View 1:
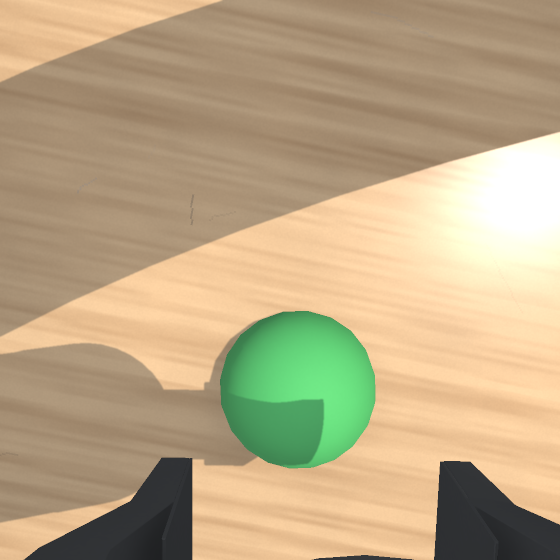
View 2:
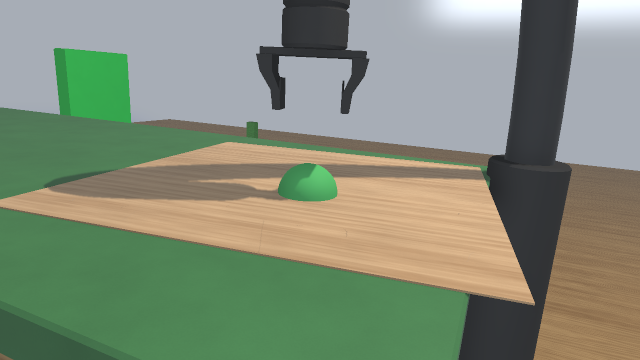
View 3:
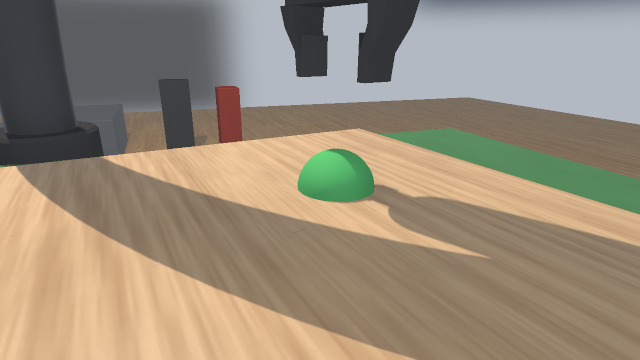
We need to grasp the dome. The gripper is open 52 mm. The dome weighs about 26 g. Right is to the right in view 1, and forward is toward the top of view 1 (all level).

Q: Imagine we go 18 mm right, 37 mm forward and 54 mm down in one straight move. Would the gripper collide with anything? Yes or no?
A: No
